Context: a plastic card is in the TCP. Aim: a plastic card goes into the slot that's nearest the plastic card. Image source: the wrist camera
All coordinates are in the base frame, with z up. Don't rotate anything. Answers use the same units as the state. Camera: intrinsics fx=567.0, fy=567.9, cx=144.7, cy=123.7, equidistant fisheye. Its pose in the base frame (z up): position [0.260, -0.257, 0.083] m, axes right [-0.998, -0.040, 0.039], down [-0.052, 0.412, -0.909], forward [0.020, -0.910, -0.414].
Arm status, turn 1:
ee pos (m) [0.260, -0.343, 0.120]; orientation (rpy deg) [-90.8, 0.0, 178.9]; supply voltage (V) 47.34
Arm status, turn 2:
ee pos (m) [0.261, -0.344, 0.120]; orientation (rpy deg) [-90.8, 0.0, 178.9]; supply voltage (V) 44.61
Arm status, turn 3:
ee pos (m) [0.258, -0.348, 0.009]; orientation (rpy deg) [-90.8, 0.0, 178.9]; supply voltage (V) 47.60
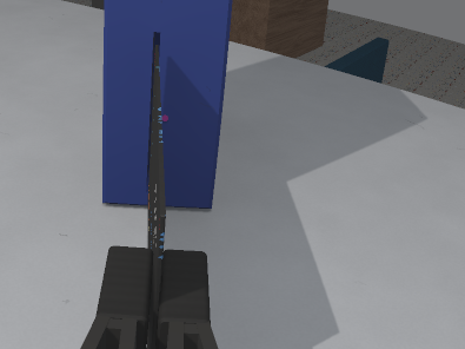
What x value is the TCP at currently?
0.258 m
